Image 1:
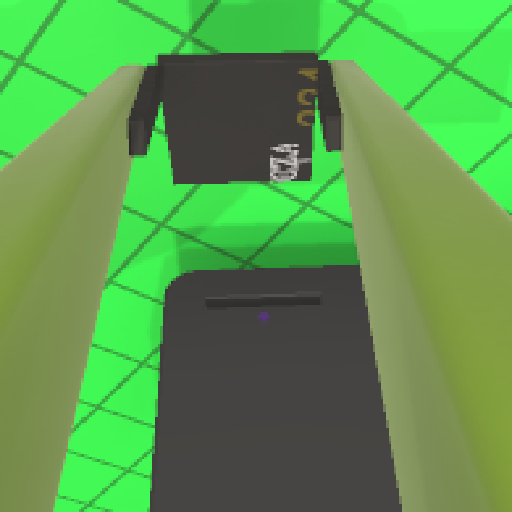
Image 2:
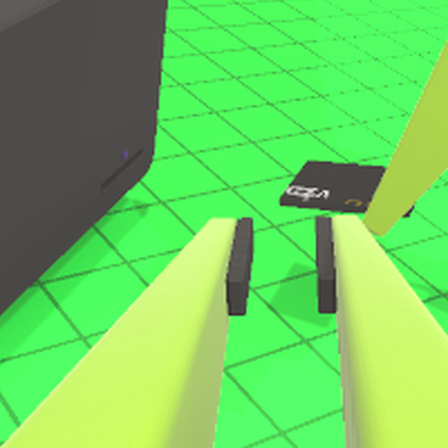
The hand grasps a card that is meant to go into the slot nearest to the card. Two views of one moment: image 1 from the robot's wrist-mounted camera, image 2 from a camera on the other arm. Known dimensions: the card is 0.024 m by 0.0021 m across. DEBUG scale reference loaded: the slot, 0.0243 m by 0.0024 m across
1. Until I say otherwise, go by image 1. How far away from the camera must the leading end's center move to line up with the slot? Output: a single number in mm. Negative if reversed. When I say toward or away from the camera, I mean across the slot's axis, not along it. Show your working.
Image 1: leading end at (242, 178), slot at (263, 300)
Image 2: leading end at (293, 181), slot at (123, 169)
Let g be the gap along the axis, d the offset away from image 1's camera, and s the offset to the right in image 1
s ≈ -3.1 mm
In image 1 it looks 20.9 mm out along the axis: 0.62 g + 0.78 d + 0.01 s = 20.9
In image 2 it looks 41.0 mm out along the axis: 0.93 g + 0.19 d - 0.3 s = 41.0
Solving: g = 44.9 mm, d = -8.9 mm
Answer: 8.9
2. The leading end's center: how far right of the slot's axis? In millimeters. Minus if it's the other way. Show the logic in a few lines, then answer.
Leading end at (242, 178), slot at (263, 300)
Gap along the axis ≈ 44.6 mm
Pushed straight in, it lands at (249, 335)
Its miss has a component of 14.9 px left
Scale that way ≈ 4.8 px/mm
Offset = 14.9 / 4.8 = 3.1 mm
Answer: -3.1
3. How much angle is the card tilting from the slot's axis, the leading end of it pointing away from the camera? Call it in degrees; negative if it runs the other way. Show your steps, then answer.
If it were straight, the card would be seen about 46° from end-on
It's seen about 34° from end-on
Its back end leans 46 - 34 = 12° towards the camera, so its leading end points away from the camera
Answer: 12
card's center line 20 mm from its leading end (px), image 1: (239, 107)
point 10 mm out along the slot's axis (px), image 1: (262, 269)
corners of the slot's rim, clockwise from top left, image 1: (206, 298), (320, 293), (320, 303), (205, 307)
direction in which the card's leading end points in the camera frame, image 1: [0.00, 0.65, 0.76]
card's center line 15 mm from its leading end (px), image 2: (351, 187)
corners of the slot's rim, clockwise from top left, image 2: (101, 185), (143, 147), (142, 155), (101, 193)
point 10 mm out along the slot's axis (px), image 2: (158, 180)
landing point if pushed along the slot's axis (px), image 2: (130, 135)
